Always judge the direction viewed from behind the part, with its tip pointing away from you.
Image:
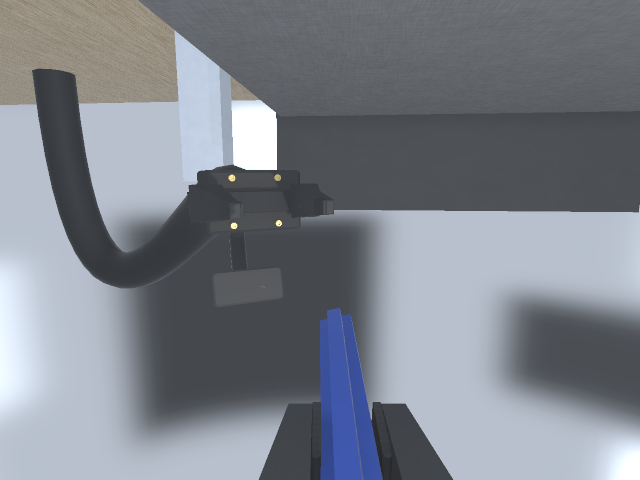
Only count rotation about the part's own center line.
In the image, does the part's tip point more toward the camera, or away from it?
Away
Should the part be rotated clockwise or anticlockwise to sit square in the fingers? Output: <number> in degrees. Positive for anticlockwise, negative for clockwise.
-13
